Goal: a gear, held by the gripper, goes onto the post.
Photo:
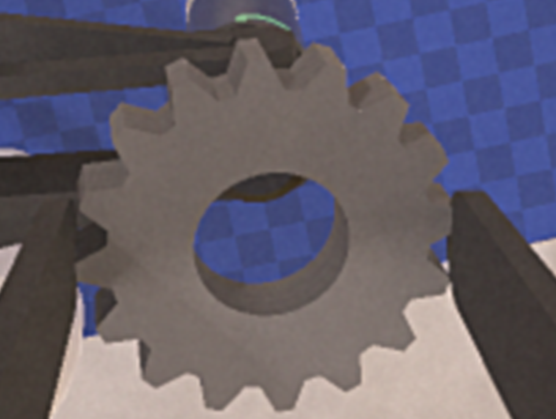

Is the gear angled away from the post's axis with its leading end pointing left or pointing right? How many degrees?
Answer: Left, 6°
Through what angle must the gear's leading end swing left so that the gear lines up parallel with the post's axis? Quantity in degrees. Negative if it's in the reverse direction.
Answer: -6
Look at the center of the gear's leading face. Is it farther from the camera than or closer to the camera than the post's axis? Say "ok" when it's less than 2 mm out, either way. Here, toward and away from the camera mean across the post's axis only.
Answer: Farther
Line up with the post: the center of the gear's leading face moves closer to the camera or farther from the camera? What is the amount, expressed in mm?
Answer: Closer, 5.1 mm
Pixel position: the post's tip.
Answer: (257, 157)
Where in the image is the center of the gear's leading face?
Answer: (261, 216)
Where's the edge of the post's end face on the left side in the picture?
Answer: (217, 162)
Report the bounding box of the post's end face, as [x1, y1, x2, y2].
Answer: [216, 119, 298, 194]
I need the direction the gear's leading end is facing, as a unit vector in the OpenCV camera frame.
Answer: [-0.15, -0.33, 0.93]
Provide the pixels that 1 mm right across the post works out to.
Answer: 8.3
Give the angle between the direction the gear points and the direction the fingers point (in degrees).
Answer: 9°
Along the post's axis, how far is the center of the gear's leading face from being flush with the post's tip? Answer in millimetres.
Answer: 5.7 mm
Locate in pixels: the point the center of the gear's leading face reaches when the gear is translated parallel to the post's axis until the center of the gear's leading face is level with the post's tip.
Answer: (258, 196)
